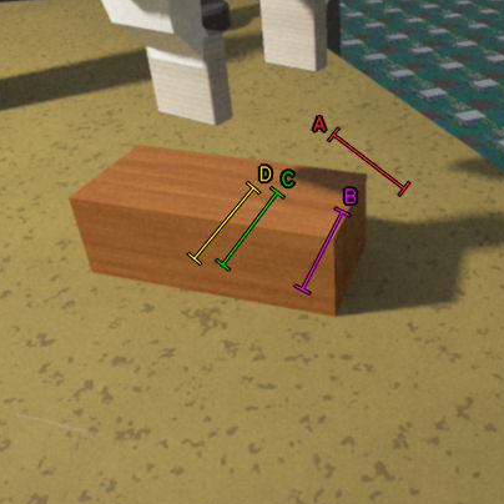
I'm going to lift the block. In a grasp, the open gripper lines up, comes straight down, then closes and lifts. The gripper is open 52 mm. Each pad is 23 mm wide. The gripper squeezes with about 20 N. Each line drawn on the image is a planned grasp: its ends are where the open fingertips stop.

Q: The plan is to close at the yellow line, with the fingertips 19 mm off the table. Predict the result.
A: It's held firmly, and lifts cleanly.
